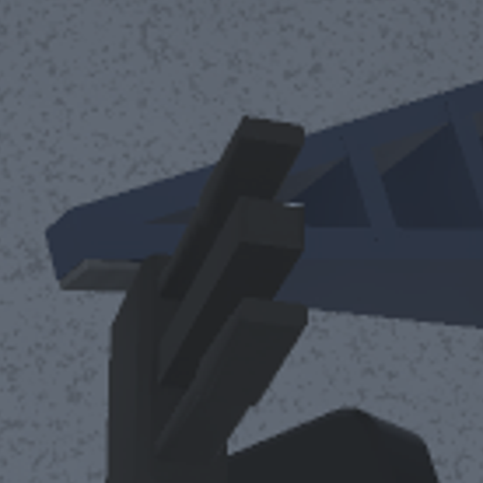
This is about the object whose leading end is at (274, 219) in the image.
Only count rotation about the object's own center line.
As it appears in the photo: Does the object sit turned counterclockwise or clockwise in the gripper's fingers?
clockwise

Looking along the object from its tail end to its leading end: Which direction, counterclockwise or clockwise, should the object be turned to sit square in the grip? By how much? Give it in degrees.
16 degrees clockwise
